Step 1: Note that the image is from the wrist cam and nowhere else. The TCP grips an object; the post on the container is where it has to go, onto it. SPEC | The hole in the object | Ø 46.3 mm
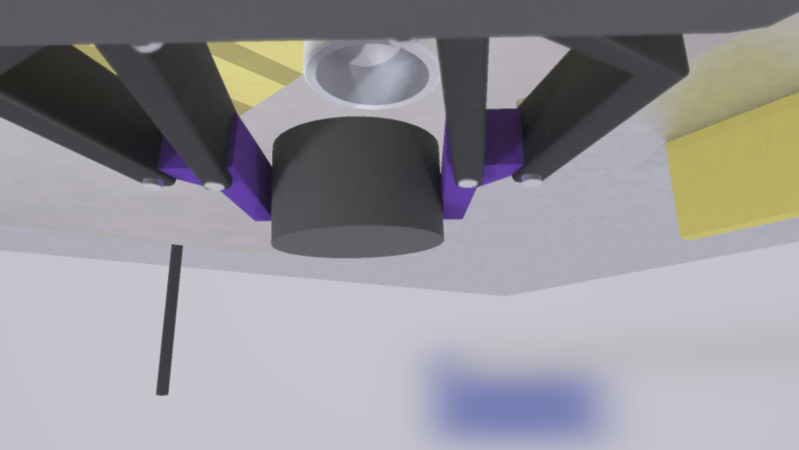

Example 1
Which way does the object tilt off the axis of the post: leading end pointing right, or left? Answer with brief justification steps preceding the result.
Leading end at (356, 150)
20 mm back along its center line: (358, 213)
If it were straight, that would be at (356, 212)
The difference has a component of 1.8 px right
At about 3.36 px/mm, that's 1.8 / 3.36 = 0.5 mm
Its rear end leans asin(0.5 / 20) = 1° that way, so its leading end points left
Answer: Left
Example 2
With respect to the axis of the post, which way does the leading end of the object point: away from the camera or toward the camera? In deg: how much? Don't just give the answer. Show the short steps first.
Leading end at (356, 150)
20 mm back along its center line: (358, 213)
If it were straight, that would be at (356, 212)
The difference has a component of 1.1 px away from the camera
At about 0.99 px/mm, that's 1.1 / 0.99 = 1.1 mm
Its rear end leans asin(1.1 / 20) = 3° that way, so its leading end points toward the camera
Answer: 3° toward
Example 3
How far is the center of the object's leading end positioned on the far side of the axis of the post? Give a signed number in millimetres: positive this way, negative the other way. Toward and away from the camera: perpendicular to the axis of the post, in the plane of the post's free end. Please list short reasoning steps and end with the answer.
Leading end at (356, 150), post at (372, 77)
Gap along the axis ≈ 27.7 mm
Pushed straight on, it lands at (357, 70)
Its miss has a component of 6.4 px toward the camera
Scale that way ≈ 1.67 px/mm
Offset = 6.4 / 1.67 = 3.8 mm
Answer: -3.8
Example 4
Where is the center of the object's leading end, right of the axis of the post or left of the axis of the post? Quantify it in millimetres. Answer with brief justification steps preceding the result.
Leading end at (356, 150), post at (372, 77)
Gap along the axis ≈ 27.7 mm
Pushed straight on, it lands at (357, 70)
Its miss has a component of 15.3 px left
Scale that way ≈ 3.07 px/mm
Offset = 15.3 / 3.07 = 5.0 mm
Answer: 5.0 mm left
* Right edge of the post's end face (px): (438, 79)
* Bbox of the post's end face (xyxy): [305, 37, 438, 109]
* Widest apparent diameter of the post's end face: 133 px
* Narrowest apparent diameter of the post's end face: 72 px
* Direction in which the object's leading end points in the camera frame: [-0.04, -0.97, 0.22]
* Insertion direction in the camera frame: [-0.02, -0.96, 0.27]
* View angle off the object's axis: 69°
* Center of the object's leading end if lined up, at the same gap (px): (372, 155)
